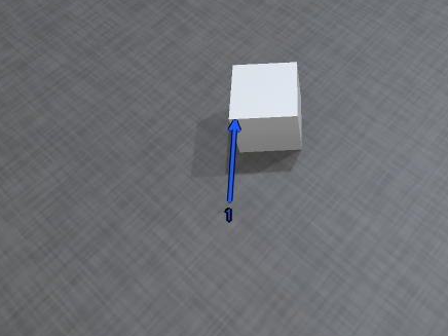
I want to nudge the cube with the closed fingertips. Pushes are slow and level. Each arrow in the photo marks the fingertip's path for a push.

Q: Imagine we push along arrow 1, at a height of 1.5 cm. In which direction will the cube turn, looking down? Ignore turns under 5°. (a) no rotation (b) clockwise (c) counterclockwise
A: b
